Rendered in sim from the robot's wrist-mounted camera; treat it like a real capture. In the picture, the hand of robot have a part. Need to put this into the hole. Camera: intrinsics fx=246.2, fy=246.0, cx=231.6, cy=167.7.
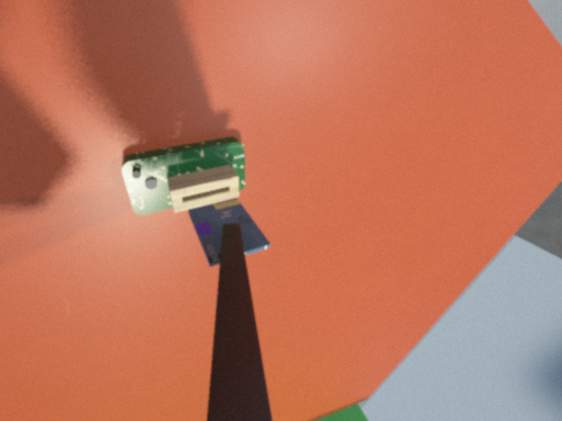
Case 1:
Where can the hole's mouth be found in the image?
(206, 194)
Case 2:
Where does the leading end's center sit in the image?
(213, 204)
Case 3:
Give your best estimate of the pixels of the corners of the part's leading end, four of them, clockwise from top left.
(187, 209), (236, 197), (236, 201), (188, 212)
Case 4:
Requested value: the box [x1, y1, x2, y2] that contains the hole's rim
[182, 186, 229, 202]
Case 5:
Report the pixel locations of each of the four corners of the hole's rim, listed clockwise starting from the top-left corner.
(182, 197), (229, 186), (229, 191), (183, 202)
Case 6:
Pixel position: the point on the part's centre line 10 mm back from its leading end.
(220, 218)
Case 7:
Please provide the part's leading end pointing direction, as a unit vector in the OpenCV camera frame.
[-0.38, -0.45, 0.81]
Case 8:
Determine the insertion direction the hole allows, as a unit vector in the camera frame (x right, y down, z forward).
[-0.34, -0.44, 0.83]
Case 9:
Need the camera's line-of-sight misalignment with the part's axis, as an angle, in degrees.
41
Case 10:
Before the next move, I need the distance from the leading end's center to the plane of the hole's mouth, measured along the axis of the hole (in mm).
12
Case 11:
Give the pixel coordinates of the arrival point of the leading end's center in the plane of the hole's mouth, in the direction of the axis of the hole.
(206, 191)
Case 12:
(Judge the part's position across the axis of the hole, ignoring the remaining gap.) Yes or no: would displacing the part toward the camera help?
No
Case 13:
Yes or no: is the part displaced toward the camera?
Yes
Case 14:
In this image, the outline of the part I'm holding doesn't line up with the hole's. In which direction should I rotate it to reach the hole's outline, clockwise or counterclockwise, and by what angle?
Counterclockwise, 3°.
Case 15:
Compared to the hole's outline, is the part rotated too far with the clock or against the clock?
with
